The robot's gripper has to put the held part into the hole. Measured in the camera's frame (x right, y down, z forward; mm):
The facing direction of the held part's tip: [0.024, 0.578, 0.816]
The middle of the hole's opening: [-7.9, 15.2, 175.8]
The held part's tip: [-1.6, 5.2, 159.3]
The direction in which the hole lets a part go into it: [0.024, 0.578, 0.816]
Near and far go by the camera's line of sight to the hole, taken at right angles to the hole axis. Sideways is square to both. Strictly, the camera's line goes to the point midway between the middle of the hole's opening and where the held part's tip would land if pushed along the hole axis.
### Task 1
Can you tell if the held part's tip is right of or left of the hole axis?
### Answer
Right
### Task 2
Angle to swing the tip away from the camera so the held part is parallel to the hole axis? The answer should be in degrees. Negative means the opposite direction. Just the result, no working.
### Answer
0.0
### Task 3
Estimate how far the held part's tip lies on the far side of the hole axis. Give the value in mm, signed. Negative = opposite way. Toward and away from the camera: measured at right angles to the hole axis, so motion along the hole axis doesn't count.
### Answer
-2.0
